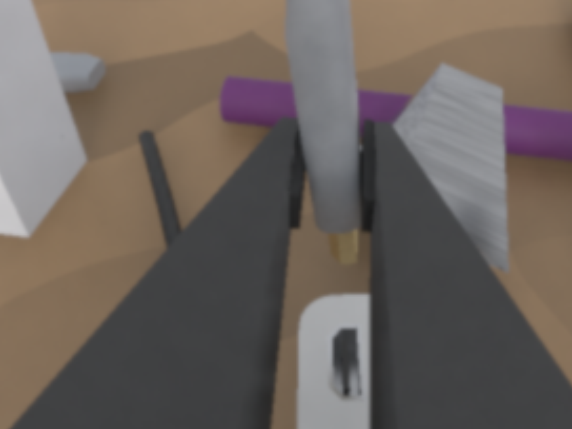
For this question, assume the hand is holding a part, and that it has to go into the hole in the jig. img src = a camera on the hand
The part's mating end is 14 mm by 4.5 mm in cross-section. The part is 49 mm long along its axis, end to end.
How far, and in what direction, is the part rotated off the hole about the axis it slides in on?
4 degrees clockwise

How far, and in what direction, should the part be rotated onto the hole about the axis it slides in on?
4 degrees counterclockwise

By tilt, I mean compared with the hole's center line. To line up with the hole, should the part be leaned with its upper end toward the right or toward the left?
Its upper end should be leaned toward the right.

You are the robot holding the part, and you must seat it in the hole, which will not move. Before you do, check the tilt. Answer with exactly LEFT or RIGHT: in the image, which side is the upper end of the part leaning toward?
LEFT

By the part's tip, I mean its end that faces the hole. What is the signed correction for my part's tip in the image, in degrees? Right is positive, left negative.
-5°

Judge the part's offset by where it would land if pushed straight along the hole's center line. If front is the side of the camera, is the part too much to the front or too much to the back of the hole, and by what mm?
Too much to the back, 8.3 mm.

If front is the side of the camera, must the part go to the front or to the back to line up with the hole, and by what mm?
To the front, 8.3 mm.

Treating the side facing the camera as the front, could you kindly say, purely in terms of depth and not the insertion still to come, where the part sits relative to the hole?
Behind it
